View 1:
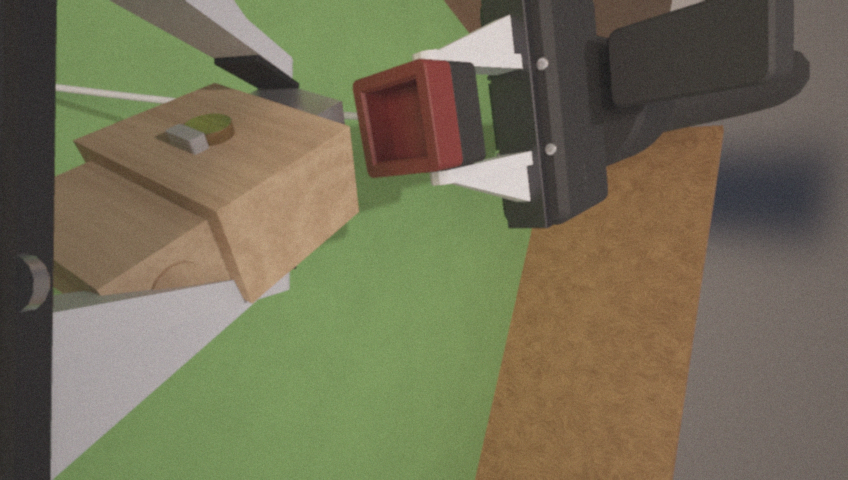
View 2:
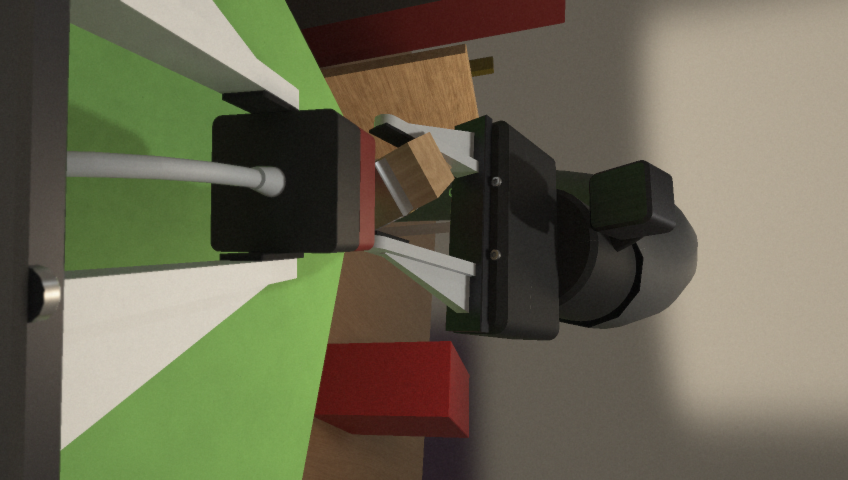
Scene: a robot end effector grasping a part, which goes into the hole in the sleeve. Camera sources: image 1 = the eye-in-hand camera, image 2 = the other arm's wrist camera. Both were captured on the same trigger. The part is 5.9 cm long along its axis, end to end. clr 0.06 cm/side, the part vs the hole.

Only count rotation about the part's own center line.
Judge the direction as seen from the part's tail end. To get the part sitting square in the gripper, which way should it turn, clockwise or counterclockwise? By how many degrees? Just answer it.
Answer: counterclockwise, 24 degrees

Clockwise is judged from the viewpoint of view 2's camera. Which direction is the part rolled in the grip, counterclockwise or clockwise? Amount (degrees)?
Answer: counterclockwise, 24 degrees

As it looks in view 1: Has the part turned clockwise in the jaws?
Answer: yes

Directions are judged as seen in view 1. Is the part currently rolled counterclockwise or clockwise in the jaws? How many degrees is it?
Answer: clockwise, 24 degrees
